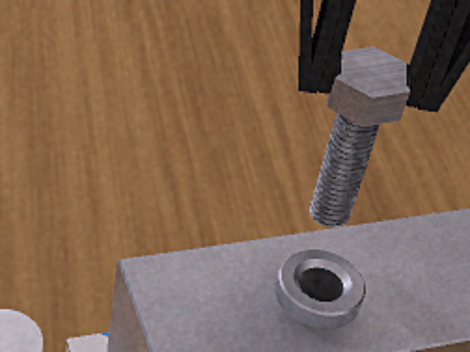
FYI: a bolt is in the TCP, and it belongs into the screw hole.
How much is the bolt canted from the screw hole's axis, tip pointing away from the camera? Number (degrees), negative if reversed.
1

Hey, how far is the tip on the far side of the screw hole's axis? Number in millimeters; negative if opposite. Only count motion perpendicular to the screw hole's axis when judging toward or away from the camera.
12.7

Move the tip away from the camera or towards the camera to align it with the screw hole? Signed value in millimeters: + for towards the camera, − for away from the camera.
12.7
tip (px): [329, 213]
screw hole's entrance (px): [322, 280]
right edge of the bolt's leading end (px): [348, 220]
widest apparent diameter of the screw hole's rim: 46 px
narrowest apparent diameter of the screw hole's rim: 33 px
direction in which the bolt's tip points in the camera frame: [-0.09, 0.72, 0.68]
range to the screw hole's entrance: 18.8 cm
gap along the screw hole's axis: 4.7 mm
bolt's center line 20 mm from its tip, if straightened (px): [353, 133]
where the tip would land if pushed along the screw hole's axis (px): [323, 231]
